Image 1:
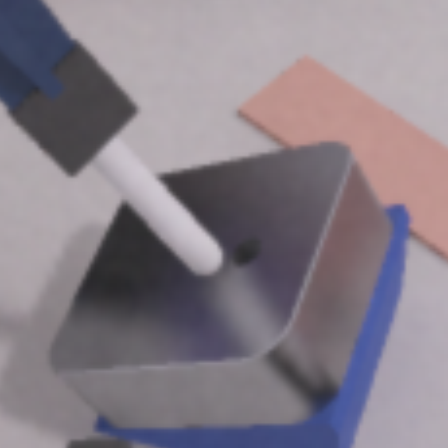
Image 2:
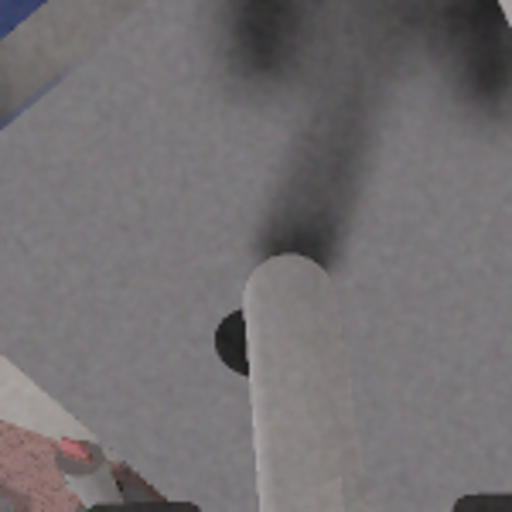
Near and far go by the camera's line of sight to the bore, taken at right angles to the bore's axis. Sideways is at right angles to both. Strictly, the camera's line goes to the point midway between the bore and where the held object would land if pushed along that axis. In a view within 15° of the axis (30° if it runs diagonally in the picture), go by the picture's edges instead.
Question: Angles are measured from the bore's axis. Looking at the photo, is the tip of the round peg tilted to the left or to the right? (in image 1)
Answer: To the right.
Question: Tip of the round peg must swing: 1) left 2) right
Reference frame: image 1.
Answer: 1
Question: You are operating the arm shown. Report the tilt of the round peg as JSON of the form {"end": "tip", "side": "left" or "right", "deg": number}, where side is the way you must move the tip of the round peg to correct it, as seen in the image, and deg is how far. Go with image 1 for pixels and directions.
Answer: {"end": "tip", "side": "left", "deg": 4.9}
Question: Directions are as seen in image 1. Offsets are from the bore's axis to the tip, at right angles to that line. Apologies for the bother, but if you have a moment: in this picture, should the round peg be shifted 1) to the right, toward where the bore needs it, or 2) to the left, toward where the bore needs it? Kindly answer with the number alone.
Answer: 1
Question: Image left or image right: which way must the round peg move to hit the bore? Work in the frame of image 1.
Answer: Image right
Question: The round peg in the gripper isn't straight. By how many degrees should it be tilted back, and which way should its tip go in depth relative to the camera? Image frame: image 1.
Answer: 7.6°, tip away from the camera
